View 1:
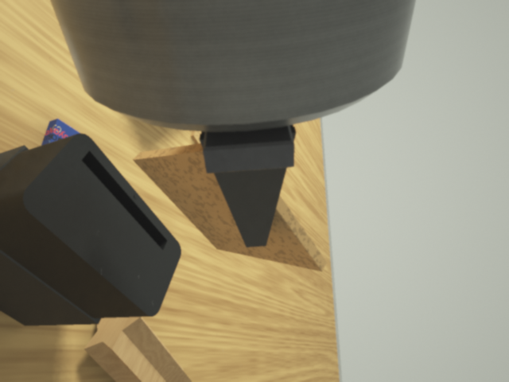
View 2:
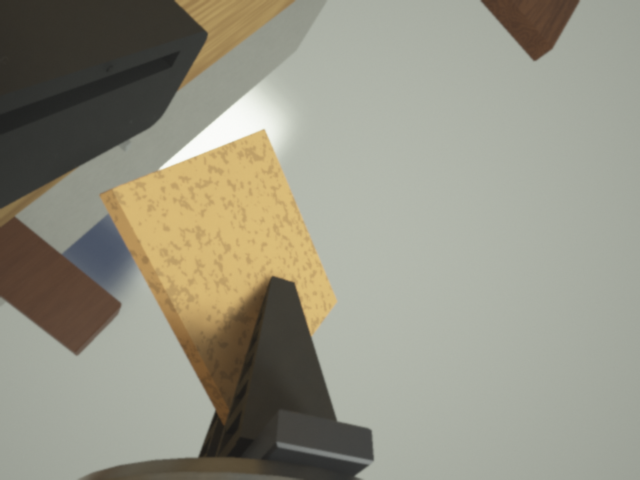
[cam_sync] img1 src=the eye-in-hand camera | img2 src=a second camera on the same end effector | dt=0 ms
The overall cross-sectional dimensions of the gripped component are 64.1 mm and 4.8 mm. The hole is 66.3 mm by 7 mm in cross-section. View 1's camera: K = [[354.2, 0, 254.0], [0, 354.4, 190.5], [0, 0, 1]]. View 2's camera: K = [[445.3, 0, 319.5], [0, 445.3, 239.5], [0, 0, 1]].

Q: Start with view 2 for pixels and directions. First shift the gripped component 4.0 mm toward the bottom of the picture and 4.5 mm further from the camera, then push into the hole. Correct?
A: Not yet. That move goes the wrong way. Tilt the gripped component's tail end 23 degrees toward the top of the picture and 9 degrees nearer to the camera, pivoting on its leading end. Shift the gripped component 4.0 mm toward the bottom of the picture and 4.5 mm nearer to the camera. Then push it straight in.
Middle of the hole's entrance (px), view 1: (129, 205)
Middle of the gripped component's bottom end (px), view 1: (181, 205)
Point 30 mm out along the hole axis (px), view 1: (178, 195)
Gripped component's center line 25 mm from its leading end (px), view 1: (212, 207)
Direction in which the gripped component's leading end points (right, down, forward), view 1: [-0.69, -0.01, 0.72]
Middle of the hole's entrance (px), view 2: (101, 86)
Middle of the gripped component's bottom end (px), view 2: (198, 154)
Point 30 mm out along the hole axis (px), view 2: (192, 168)
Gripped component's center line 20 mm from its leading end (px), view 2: (229, 220)
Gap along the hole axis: 28.0 mm
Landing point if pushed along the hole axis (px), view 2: (117, 80)
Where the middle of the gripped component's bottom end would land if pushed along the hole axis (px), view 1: (136, 213)
